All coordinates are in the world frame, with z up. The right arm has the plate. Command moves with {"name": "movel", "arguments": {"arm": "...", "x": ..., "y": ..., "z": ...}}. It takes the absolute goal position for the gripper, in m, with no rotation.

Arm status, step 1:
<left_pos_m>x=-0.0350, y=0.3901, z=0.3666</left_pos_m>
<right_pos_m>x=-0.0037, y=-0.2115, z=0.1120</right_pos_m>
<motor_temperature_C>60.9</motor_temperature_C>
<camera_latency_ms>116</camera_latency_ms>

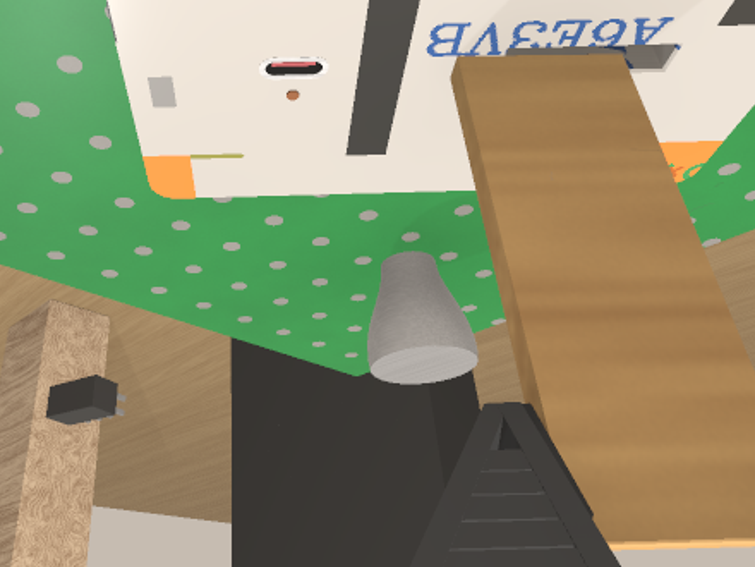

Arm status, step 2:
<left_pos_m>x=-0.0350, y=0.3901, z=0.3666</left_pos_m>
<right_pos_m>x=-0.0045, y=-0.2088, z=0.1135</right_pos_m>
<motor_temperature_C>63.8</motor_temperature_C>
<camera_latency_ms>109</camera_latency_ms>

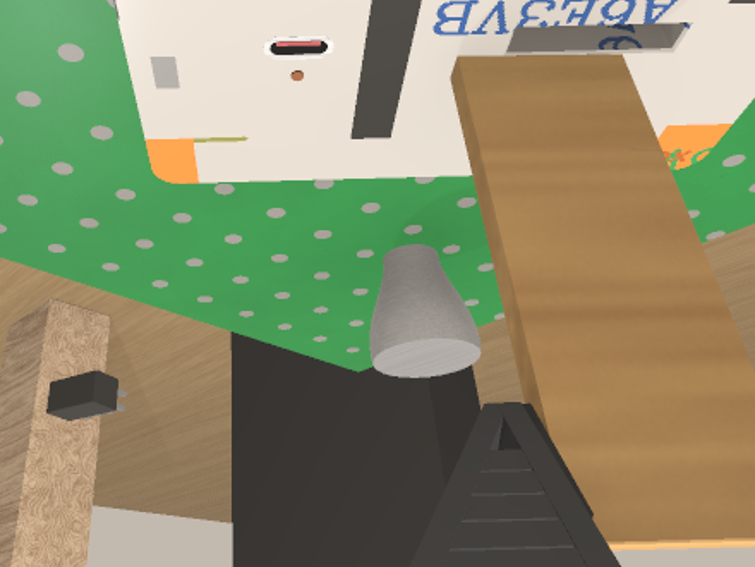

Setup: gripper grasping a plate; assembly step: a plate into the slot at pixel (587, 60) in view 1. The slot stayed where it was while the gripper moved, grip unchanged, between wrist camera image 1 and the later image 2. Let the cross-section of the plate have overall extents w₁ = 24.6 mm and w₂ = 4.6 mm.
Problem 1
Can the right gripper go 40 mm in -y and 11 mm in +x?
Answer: {"name": "movel", "arguments": {"arm": "right", "x": 0.0065, "y": -0.2488, "z": 0.1135}}
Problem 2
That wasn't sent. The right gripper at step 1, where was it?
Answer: x=-0.0037, y=-0.2115, z=0.1120
